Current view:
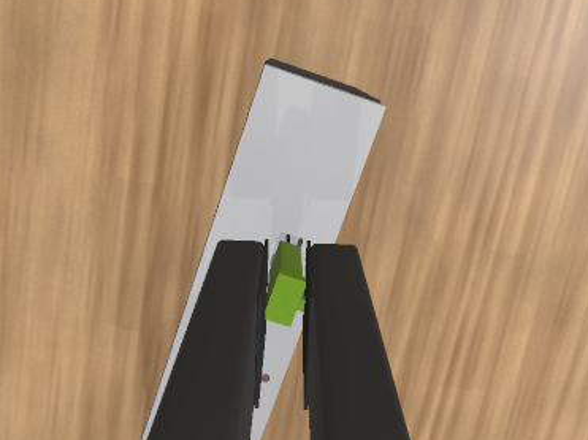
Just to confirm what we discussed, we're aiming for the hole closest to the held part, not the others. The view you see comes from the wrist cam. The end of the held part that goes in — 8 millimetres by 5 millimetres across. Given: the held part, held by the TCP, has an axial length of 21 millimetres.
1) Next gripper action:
It's lined up and straight, so slide it straight in.
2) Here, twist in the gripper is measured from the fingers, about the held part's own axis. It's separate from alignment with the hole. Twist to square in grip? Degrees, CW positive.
-17°
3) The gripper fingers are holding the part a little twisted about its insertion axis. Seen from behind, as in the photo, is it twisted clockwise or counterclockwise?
Clockwise
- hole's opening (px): (286, 252)
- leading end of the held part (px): (285, 259)
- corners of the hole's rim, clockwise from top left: (280, 231), (304, 239), (291, 272), (268, 265)
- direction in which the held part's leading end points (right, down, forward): [-0.01, -0.22, 0.98]
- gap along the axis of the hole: 4 mm
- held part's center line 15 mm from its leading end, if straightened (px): (284, 286)
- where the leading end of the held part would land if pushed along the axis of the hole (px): (285, 252)
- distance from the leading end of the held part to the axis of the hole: 0 mm
